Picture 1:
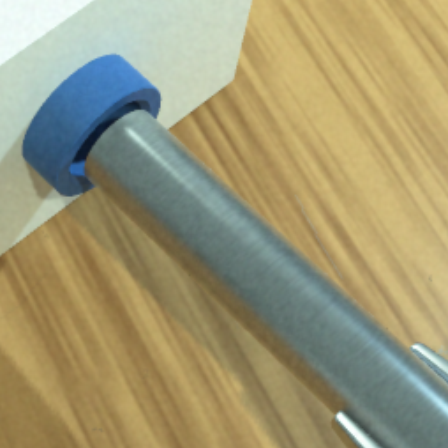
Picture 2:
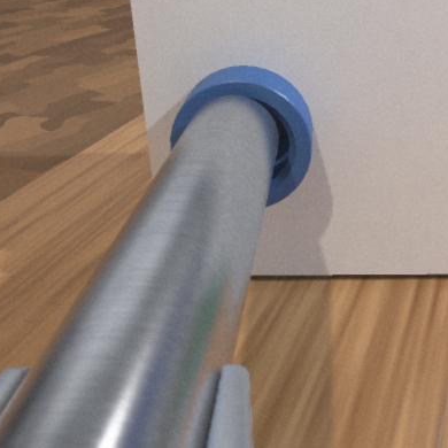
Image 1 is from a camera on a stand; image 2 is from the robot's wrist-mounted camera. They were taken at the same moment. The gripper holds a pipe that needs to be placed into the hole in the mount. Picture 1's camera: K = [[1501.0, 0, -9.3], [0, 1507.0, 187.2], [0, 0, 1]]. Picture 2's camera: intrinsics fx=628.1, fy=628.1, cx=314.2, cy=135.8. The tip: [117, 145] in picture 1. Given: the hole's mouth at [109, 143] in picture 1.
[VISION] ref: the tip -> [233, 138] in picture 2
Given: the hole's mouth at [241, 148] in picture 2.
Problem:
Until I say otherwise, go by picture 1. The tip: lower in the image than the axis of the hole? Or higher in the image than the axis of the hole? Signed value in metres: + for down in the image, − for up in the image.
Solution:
-0.0010
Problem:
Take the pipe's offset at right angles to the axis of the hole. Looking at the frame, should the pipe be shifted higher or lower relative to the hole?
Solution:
Lower
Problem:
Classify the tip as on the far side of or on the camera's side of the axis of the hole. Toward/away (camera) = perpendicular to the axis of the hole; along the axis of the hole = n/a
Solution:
camera's side
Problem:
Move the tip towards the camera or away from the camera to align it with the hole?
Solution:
away
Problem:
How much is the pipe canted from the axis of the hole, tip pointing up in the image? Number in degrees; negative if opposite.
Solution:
0
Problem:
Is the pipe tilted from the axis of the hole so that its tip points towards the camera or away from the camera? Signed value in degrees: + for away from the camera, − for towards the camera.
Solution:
3
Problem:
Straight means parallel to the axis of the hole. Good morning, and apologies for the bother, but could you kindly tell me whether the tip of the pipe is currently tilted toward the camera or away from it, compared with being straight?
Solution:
Away
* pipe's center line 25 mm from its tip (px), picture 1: [183, 206]
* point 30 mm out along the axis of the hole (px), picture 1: [189, 217]
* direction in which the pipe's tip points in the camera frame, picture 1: [-0.64, -0.64, 0.44]
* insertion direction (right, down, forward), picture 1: [-0.65, -0.65, 0.40]
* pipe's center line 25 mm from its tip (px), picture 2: [217, 177]
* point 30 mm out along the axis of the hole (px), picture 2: [225, 202]
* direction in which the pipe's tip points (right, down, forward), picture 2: [0.02, -0.34, 0.94]
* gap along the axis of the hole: 0.0037 m
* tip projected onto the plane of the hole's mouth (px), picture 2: [235, 132]
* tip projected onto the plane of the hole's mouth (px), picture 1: [107, 136]
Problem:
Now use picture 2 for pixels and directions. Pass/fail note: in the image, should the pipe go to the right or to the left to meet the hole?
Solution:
To the right
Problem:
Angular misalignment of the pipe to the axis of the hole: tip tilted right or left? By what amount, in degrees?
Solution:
2° right
